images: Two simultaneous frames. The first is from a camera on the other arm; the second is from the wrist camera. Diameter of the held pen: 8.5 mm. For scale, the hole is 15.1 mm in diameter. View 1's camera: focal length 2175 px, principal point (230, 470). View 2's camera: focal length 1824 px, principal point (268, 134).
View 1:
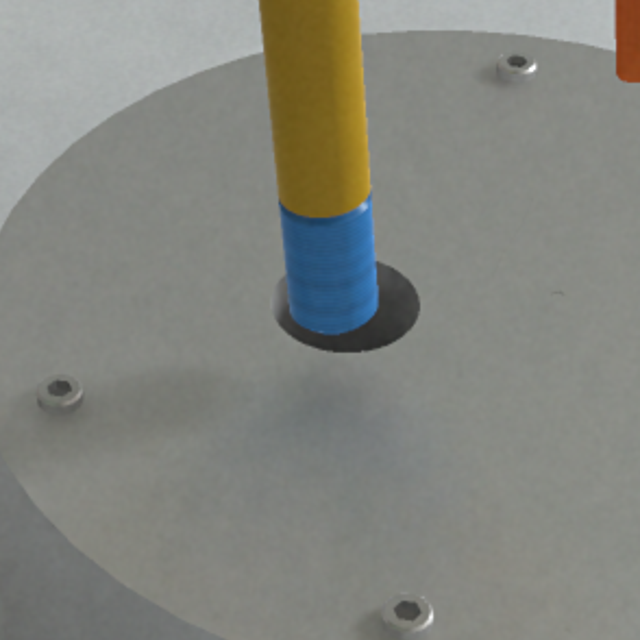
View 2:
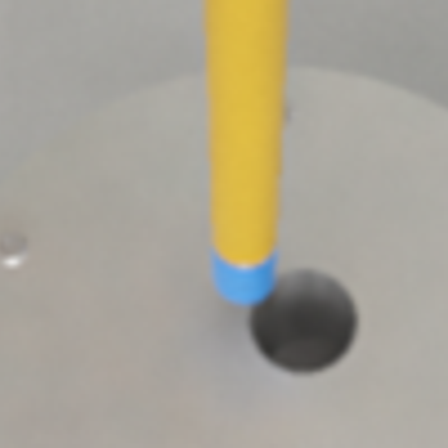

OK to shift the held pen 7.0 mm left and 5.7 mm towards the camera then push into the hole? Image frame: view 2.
Not yet. That move goes the wrong way. Swing the held pen's top 4° left and 4° towards the camera, pivoting on its leading end. Move the held pen 7.0 mm right and 5.7 mm towards the camera. Then push it straight in.
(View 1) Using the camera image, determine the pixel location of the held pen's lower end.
(334, 312)
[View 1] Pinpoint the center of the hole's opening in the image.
(345, 303)
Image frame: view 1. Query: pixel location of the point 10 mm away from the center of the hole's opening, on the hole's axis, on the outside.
(348, 225)
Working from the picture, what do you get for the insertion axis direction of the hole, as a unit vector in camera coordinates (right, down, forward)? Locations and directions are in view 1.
[0.01, 0.71, 0.71]
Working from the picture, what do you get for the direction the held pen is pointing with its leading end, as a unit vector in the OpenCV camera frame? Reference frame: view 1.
[0.10, 0.73, 0.68]
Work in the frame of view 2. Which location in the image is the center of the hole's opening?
(303, 321)
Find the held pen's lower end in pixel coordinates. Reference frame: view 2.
(244, 276)
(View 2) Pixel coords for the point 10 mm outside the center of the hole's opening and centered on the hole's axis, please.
(301, 300)
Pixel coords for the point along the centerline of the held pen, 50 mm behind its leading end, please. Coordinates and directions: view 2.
(245, 114)
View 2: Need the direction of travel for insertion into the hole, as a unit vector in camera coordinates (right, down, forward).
[0.05, 0.37, 0.93]
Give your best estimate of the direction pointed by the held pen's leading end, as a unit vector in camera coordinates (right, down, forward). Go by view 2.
[-0.01, 0.43, 0.90]
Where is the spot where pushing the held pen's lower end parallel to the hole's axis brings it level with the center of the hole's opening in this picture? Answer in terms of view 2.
(247, 290)
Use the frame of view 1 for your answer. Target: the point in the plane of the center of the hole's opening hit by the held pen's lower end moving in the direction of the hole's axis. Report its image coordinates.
(332, 362)
